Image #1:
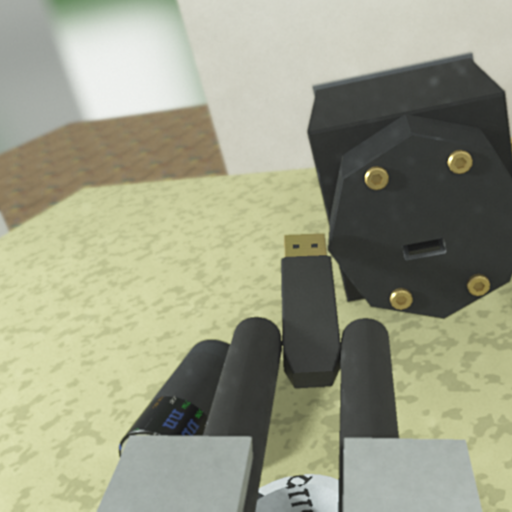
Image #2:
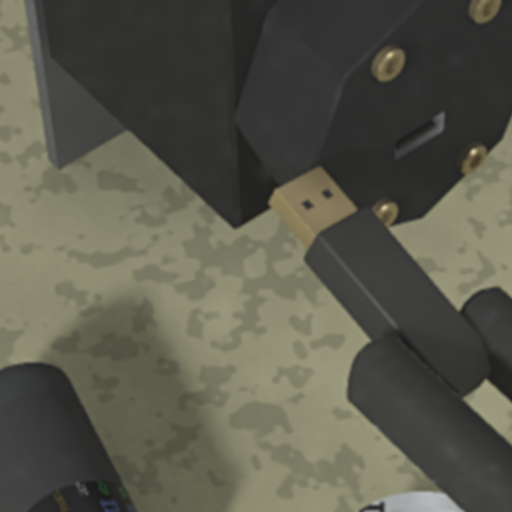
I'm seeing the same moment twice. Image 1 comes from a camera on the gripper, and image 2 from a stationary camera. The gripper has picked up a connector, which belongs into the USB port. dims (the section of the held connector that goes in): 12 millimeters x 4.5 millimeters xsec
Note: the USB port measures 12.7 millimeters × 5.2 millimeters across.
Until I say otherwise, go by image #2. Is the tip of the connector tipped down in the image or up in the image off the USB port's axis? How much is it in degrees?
7 degrees up

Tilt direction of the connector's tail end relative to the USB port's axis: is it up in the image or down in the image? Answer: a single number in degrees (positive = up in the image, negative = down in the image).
-7

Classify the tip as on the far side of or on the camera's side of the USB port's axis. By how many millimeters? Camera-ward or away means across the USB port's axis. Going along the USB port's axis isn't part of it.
28.3 mm to the camera's side

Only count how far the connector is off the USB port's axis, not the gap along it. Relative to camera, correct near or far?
Far

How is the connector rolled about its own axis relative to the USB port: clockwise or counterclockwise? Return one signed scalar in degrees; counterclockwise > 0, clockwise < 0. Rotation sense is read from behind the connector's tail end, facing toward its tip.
-13

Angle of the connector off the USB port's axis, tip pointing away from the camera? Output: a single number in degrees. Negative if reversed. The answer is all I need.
-16

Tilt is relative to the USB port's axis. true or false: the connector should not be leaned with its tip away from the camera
false

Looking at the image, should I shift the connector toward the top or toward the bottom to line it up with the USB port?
Shift it toward the top of the image.

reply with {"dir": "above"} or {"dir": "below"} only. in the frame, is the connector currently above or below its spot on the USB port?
{"dir": "below"}

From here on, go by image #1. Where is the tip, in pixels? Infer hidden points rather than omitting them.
x=304, y=239

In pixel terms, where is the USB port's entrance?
x=424, y=249

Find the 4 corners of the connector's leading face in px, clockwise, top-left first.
x=283, y=234, x=324, y=232, x=324, y=244, x=284, y=245

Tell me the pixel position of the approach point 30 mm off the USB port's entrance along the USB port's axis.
x=436, y=298

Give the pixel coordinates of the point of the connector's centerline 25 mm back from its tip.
x=308, y=300

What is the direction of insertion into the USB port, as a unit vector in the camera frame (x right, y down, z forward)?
[0.00, -0.39, 0.92]

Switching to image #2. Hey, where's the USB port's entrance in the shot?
x=419, y=135

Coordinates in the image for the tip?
x=293, y=183

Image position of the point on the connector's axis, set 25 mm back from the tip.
x=379, y=284

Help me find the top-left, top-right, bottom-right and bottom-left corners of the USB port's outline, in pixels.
x=395, y=141, x=444, y=111, x=443, y=130, x=394, y=160

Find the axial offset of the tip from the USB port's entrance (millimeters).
2.8

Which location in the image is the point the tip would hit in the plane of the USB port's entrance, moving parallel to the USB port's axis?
x=284, y=175

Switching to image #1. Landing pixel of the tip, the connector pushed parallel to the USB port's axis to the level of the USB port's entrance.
x=305, y=235

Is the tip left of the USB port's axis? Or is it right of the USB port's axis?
left
